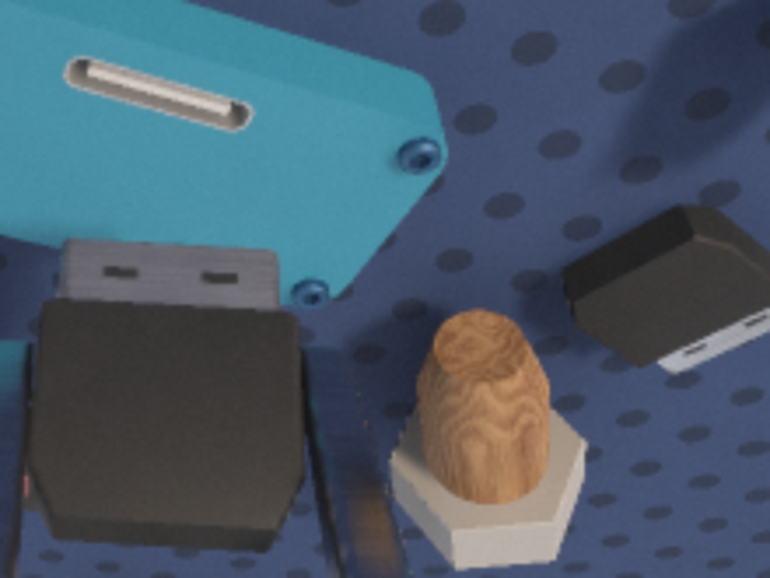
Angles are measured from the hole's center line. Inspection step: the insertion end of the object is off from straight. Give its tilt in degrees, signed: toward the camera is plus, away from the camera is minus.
7.9°
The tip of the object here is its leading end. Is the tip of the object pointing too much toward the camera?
Yes
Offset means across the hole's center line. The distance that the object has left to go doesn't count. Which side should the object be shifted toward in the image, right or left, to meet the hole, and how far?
Left, 1 mm
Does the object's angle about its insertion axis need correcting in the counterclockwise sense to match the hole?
No.
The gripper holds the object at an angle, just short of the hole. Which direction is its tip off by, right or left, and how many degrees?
Right, 1.9 degrees
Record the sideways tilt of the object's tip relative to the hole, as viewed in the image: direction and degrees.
Right, 1.9°
